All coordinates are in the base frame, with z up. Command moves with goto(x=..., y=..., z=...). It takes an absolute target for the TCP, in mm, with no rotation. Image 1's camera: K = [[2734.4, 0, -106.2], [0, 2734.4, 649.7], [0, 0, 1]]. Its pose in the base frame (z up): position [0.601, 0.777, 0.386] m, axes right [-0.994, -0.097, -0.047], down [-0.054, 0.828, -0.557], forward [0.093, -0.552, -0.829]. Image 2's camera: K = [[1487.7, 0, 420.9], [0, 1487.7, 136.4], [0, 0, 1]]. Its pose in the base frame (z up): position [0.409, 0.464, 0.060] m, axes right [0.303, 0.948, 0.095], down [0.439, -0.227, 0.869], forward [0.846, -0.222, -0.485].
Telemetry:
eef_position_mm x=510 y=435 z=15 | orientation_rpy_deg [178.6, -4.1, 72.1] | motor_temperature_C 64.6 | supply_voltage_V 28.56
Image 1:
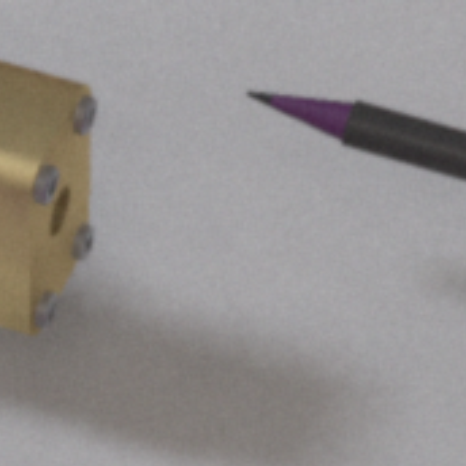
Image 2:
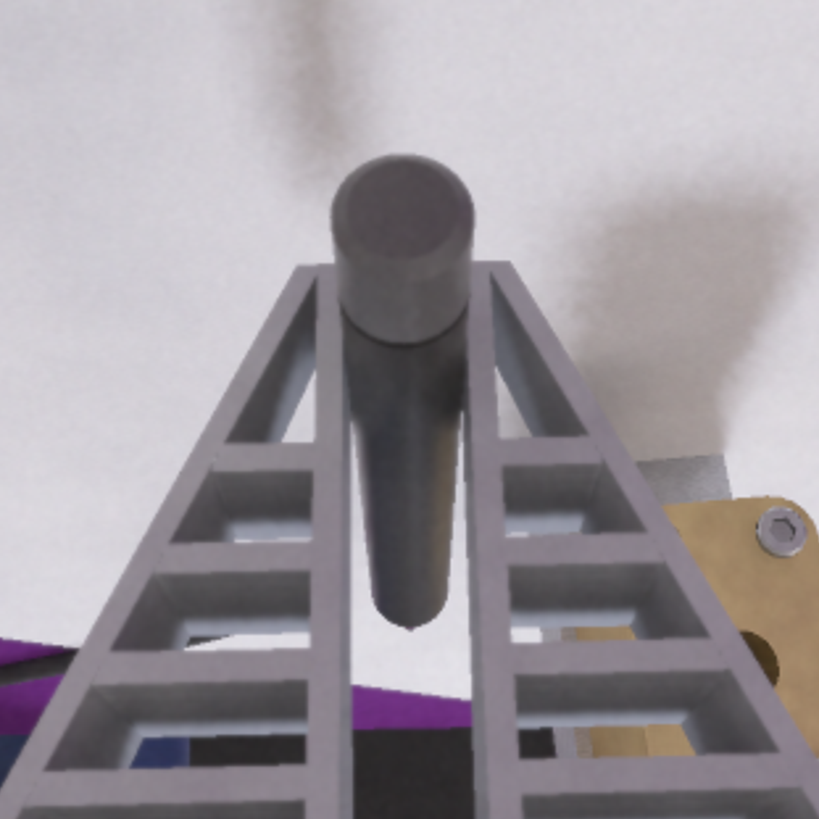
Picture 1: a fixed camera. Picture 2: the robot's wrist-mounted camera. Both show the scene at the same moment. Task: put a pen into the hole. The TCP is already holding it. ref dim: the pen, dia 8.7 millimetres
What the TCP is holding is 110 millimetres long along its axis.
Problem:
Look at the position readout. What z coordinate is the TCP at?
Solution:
15 mm
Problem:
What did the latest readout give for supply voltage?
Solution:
28.56 V
